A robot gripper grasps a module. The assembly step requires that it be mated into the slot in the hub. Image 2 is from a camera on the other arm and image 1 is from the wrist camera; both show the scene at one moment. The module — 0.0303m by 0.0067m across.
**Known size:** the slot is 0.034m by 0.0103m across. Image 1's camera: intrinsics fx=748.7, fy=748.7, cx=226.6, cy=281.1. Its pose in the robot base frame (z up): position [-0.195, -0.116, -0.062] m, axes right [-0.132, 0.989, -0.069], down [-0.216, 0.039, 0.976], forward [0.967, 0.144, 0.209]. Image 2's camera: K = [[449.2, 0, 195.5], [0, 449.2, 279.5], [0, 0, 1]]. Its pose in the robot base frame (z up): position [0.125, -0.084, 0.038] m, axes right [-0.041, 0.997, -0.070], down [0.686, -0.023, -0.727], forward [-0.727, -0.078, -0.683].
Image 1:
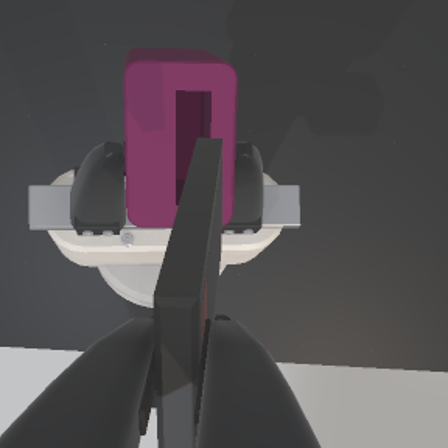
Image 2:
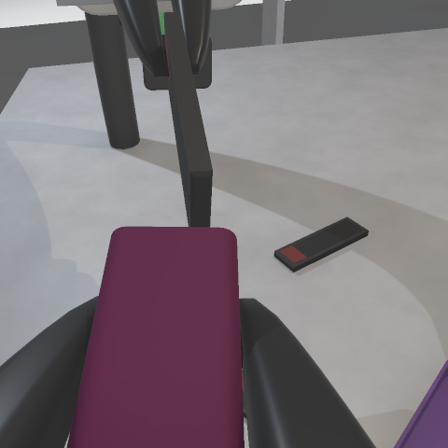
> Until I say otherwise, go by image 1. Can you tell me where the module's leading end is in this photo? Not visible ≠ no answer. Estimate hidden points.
(210, 192)

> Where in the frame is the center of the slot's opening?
(193, 149)

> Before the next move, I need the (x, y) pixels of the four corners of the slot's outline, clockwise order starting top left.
(176, 90), (211, 90), (209, 205), (175, 205)

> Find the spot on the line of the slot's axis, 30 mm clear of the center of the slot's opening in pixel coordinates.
(202, 170)

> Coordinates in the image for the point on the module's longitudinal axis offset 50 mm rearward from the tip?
(198, 264)

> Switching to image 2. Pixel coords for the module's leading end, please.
(201, 210)

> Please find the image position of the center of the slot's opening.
(189, 284)

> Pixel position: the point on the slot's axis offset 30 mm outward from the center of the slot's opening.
(193, 214)

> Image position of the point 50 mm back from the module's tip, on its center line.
(184, 114)

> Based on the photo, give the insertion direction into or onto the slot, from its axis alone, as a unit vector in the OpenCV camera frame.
[-0.03, 0.78, -0.63]

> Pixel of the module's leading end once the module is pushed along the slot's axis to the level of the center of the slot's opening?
(199, 268)

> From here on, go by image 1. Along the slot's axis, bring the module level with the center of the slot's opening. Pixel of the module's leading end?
(202, 173)

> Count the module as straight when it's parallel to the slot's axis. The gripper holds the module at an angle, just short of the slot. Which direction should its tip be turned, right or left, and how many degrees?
Left, 8.6 degrees

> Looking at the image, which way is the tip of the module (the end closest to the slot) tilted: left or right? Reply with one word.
right

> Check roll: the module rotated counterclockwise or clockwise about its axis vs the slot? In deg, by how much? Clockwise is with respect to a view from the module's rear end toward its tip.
Counterclockwise, 1.0 deg

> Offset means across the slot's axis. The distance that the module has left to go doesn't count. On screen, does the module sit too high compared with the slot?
No

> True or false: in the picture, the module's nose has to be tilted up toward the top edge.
False

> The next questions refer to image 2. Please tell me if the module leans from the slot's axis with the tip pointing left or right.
Right

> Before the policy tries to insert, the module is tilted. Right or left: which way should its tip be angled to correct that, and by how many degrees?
Left, 8.7 degrees
